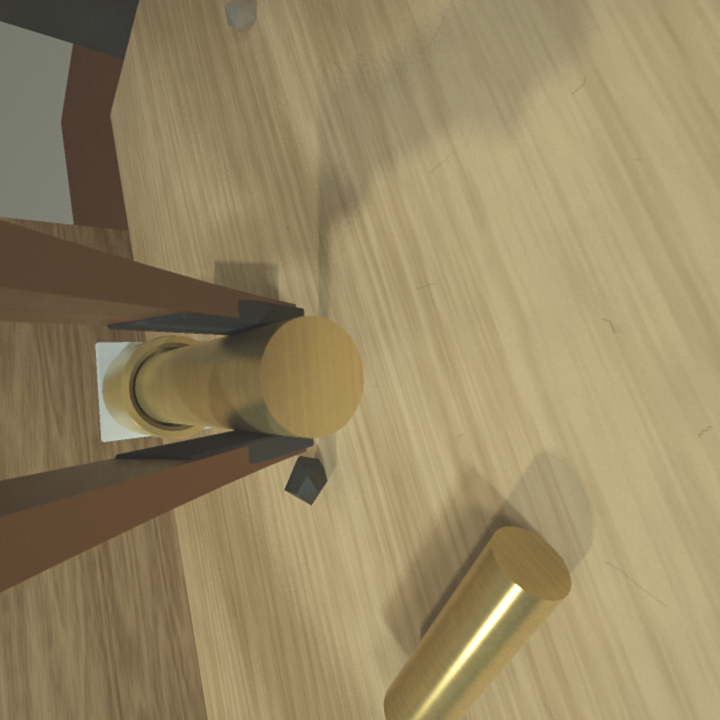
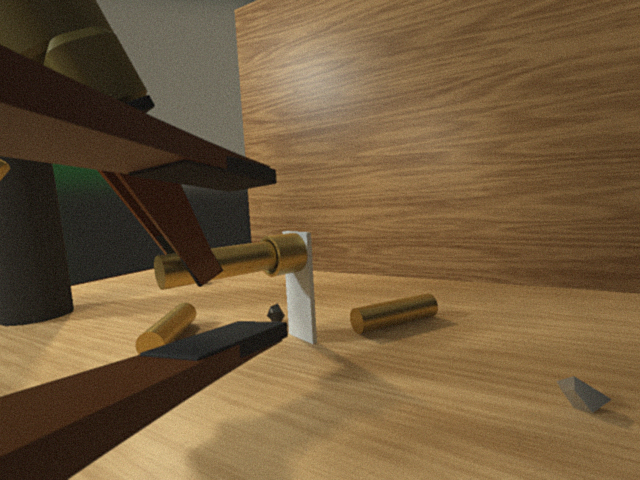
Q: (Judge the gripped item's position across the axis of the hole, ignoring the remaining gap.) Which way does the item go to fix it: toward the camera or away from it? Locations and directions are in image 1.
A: Away from the camera, 1 mm.
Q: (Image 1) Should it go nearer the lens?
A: No
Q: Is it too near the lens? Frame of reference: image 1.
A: Yes
